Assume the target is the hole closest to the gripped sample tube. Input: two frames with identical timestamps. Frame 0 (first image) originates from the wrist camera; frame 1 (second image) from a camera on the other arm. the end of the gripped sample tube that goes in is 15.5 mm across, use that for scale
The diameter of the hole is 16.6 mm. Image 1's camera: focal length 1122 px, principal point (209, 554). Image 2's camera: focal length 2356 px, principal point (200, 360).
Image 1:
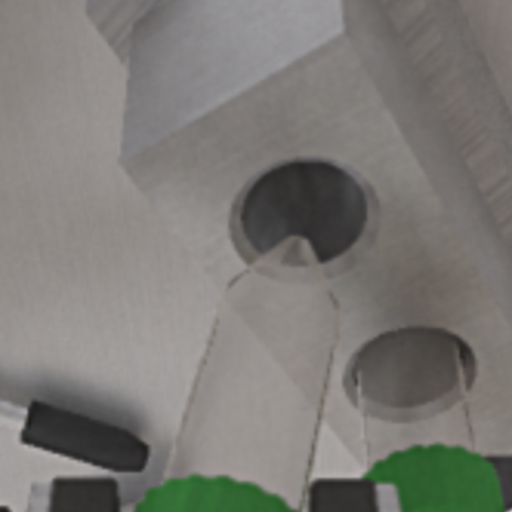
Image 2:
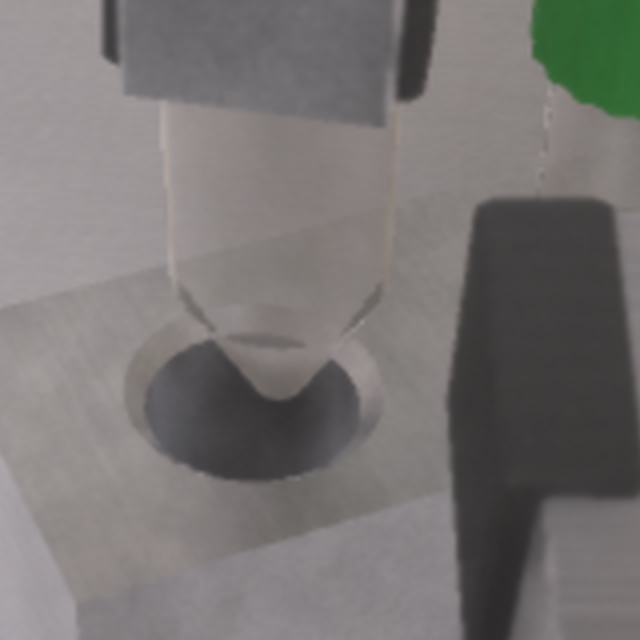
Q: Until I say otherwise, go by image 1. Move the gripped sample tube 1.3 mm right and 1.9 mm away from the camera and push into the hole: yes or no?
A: No. That move goes the wrong way. Swing the gripped sample tube's tail end 11° right, pivoting on its tip. Shift the gripped sample tube 1.3 mm right and 1.9 mm towards the camera. Then push it straight in.
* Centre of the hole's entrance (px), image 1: (304, 223)
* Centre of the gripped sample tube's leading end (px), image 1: (296, 248)
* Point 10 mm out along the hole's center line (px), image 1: (308, 272)
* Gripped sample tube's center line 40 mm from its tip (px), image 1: (239, 471)
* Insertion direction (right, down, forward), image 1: [0.01, -0.79, 0.61]
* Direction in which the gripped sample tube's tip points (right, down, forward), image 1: [0.20, -0.78, 0.59]
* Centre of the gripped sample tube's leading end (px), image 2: (279, 378)
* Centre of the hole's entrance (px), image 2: (253, 389)
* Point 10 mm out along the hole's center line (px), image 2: (256, 289)
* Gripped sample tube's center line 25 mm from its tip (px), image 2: (280, 156)
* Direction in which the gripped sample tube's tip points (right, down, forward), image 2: [0.02, 0.60, 0.80]
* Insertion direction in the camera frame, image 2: [-0.01, 0.74, 0.67]
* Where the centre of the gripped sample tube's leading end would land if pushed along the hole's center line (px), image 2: (278, 402)
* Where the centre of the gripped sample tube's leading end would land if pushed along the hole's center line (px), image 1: (295, 236)
